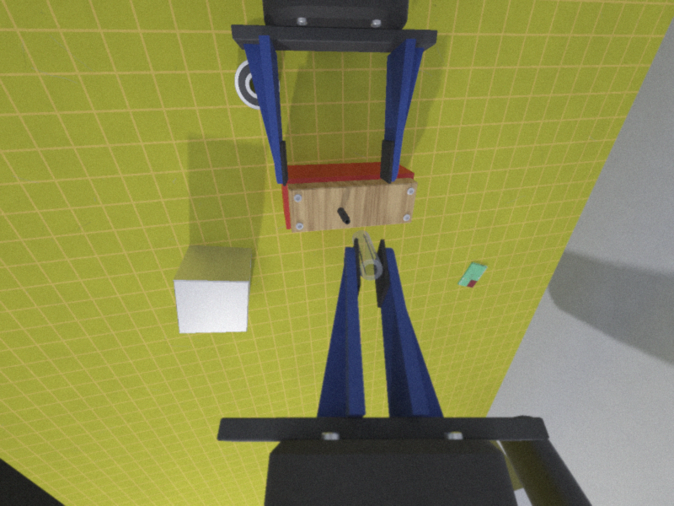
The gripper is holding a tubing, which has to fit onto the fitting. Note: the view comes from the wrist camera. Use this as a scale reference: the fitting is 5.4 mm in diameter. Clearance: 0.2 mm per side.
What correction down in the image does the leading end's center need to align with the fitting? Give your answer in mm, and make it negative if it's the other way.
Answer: +2
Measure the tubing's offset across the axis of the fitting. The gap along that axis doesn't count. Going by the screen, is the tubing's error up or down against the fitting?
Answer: The error is up on the screen.
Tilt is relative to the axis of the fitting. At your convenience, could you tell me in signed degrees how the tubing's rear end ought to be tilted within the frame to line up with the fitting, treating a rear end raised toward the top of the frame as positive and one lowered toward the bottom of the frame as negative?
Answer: -9°
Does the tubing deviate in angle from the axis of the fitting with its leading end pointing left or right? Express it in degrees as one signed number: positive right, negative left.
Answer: +11
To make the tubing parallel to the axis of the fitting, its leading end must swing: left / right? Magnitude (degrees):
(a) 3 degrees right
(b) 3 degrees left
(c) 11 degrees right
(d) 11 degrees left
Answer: d
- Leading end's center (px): [360, 238]
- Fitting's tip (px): [347, 221]
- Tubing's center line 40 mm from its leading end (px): [370, 268]
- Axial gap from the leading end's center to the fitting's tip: 27 mm
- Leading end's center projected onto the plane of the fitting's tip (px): [348, 219]
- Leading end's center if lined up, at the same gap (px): [359, 241]
